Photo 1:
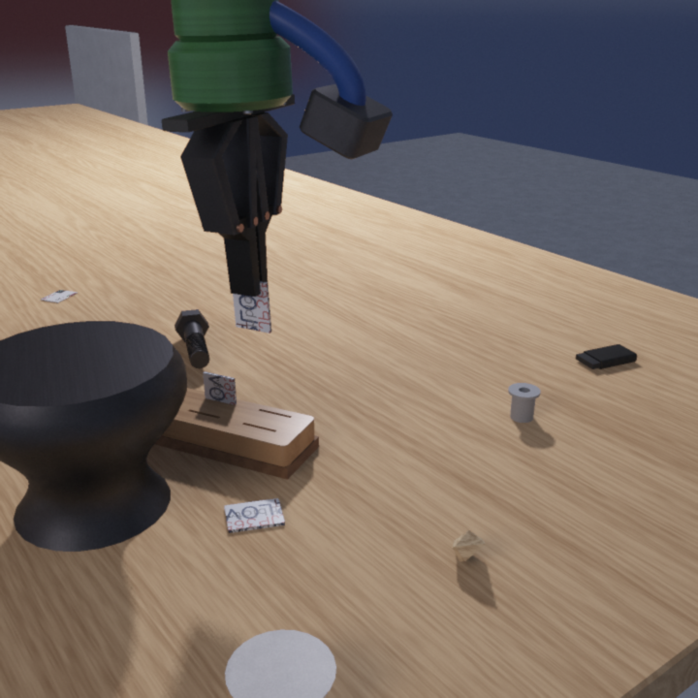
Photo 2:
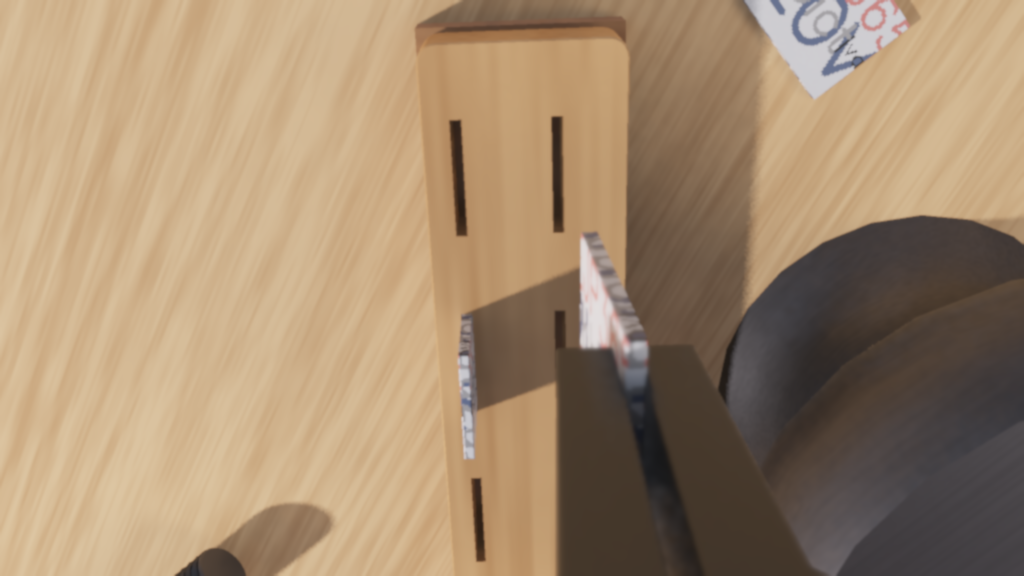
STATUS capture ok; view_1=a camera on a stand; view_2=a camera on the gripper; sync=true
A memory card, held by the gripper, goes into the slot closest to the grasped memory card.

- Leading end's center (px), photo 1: [253, 329]
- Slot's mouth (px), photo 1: [259, 427]
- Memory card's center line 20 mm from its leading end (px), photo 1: [251, 299]
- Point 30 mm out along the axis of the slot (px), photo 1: [257, 385]
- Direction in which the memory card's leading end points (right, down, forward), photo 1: [0.03, 0.89, 0.46]
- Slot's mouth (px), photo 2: [558, 176]
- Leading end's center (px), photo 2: [588, 315]
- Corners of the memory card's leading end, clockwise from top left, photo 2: [580, 231], [597, 231], [595, 393], [580, 394]
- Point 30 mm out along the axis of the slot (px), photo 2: [568, 224]
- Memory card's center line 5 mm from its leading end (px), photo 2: [593, 332]
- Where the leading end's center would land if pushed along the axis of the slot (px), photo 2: [558, 176]
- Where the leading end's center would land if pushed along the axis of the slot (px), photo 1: [259, 427]
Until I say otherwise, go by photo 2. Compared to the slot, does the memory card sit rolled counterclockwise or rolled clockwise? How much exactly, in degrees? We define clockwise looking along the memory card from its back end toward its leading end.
Clockwise, 1 degree
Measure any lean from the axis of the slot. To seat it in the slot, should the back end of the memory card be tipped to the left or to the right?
left
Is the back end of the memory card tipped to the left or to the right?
right
